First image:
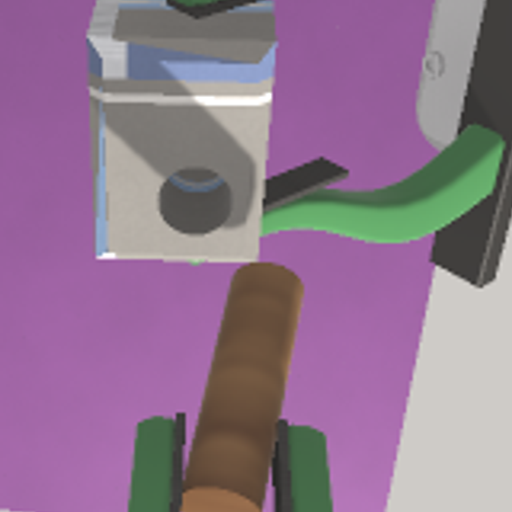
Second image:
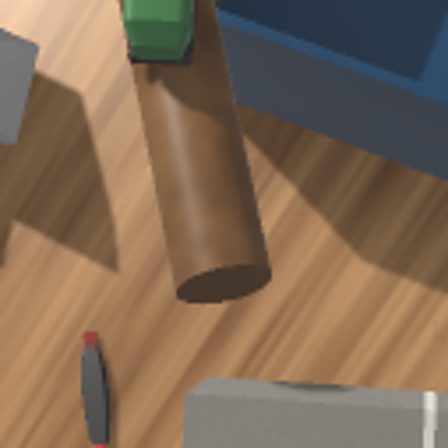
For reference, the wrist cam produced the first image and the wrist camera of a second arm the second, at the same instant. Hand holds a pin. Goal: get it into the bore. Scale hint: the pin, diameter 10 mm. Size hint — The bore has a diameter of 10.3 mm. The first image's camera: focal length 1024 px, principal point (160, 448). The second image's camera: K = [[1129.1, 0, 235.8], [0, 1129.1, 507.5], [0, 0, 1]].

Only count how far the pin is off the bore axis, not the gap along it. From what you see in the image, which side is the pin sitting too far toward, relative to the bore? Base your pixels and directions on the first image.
The right

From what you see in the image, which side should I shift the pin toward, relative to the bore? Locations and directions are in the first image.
The left

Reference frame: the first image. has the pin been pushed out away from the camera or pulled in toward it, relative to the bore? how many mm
pushed out away from the camera, 8 mm

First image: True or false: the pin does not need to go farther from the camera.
True

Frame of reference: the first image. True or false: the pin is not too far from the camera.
False

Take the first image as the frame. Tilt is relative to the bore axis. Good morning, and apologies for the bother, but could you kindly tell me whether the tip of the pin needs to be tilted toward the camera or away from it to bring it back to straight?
Away

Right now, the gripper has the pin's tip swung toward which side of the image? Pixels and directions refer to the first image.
Right

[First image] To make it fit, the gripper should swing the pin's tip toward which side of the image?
Left
